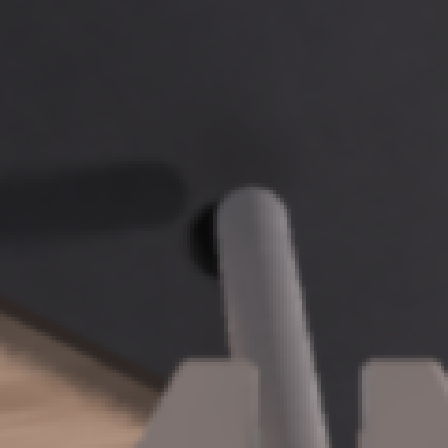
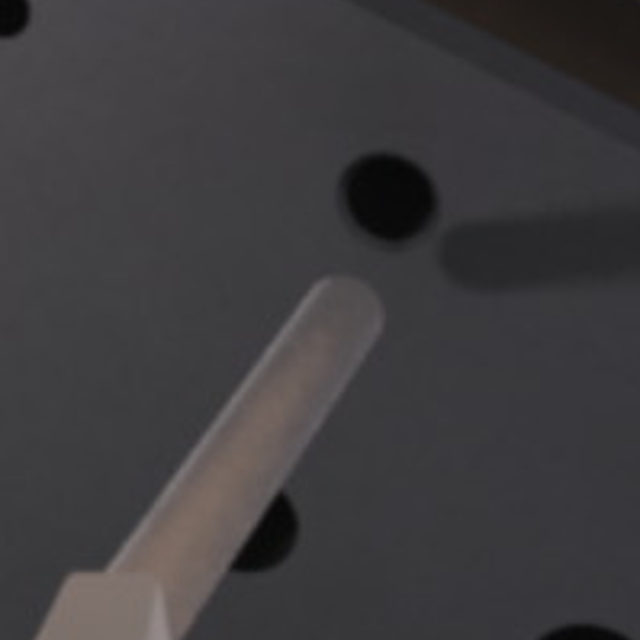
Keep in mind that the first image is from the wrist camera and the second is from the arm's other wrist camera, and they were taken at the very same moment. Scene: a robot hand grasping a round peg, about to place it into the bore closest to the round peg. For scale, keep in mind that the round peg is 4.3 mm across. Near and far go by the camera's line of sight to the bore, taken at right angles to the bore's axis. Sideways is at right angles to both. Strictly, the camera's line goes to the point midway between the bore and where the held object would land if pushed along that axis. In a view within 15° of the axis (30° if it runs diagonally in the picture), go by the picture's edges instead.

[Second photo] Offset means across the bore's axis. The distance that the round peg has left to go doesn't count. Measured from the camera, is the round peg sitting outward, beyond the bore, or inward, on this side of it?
Outward
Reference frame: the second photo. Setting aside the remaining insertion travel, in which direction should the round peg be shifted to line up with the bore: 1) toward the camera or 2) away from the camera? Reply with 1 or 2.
1
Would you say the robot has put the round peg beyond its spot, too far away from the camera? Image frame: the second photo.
Yes
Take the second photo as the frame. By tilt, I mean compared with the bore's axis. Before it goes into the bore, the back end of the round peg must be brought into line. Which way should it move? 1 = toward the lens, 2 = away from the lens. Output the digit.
2
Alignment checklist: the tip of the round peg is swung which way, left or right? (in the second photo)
right
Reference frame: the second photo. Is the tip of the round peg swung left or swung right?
It's swung right.
